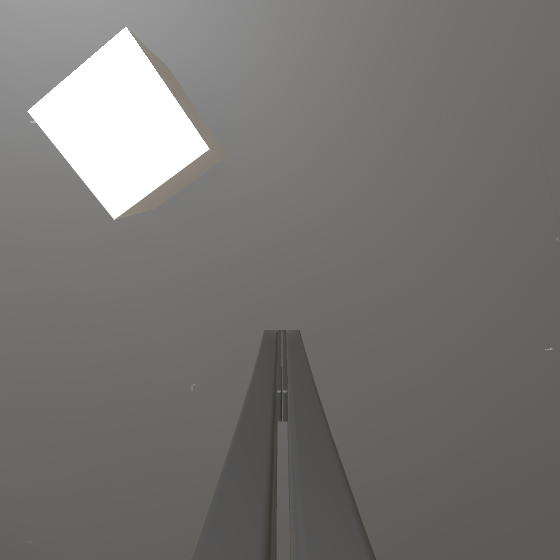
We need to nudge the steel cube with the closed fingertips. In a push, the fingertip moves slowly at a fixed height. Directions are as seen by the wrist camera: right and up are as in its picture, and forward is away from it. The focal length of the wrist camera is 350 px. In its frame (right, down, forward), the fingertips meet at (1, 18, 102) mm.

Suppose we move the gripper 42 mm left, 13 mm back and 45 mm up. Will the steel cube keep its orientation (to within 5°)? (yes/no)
no

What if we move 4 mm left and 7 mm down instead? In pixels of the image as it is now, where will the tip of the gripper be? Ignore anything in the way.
(267, 366)
